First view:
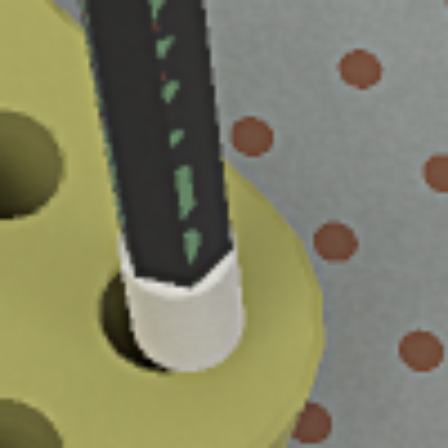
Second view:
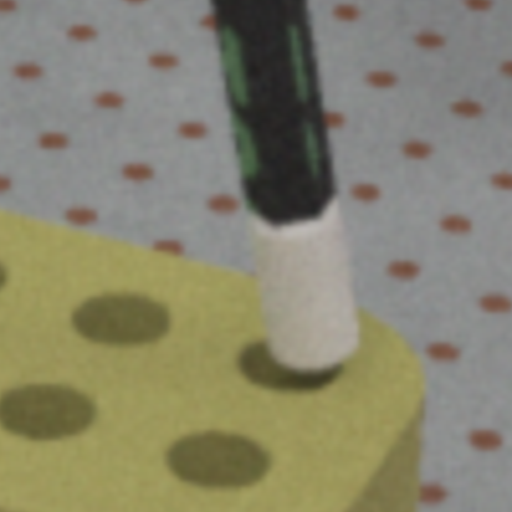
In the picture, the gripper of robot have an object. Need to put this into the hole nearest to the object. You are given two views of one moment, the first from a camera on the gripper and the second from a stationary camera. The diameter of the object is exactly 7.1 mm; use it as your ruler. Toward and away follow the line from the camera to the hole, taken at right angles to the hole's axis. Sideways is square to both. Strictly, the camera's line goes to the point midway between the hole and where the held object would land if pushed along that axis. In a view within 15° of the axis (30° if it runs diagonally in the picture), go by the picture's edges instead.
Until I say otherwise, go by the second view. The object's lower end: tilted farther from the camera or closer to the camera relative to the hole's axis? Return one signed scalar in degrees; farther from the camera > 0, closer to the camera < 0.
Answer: 4

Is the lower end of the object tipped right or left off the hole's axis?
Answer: right

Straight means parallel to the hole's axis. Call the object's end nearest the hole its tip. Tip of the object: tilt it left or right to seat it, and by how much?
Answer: Left by 10°
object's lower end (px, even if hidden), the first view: [188, 325]
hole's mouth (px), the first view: [161, 312]
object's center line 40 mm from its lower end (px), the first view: [148, 53]
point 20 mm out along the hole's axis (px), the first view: [203, 187]
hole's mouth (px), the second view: [289, 362]
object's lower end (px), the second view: [315, 350]
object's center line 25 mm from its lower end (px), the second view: [272, 84]
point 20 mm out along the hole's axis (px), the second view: [299, 140]
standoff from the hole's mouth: 1.7 mm
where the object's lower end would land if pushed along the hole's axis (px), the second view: [314, 369]
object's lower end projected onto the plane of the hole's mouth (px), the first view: [185, 335]

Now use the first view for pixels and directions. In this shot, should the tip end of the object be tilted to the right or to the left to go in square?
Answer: It should be tilted to the left.

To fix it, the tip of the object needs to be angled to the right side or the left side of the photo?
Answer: It needs to be angled to the left side.

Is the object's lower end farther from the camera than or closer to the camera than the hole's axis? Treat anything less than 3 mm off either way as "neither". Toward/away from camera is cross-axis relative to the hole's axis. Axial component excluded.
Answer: neither

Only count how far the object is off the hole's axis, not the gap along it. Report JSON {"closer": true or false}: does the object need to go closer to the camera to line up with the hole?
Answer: {"closer": false}

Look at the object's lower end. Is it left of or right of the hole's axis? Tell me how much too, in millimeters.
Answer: right, 1.9 mm

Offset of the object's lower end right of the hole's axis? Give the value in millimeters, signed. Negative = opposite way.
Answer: 1.9
